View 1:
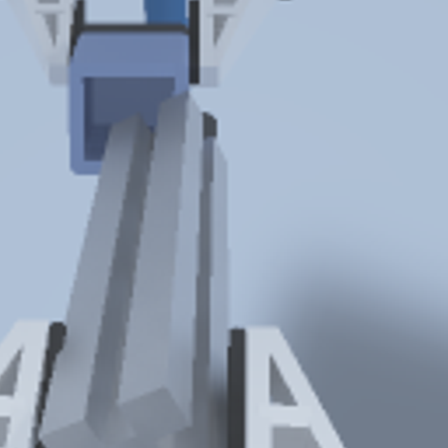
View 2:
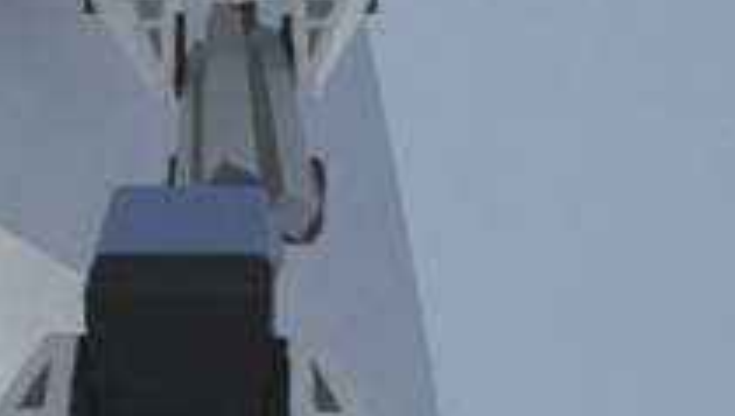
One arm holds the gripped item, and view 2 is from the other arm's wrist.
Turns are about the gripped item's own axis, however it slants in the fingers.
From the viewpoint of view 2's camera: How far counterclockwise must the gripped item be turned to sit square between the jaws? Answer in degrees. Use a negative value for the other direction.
28

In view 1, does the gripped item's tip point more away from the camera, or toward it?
away

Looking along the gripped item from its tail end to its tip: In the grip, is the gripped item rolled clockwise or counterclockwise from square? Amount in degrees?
counterclockwise, 28°
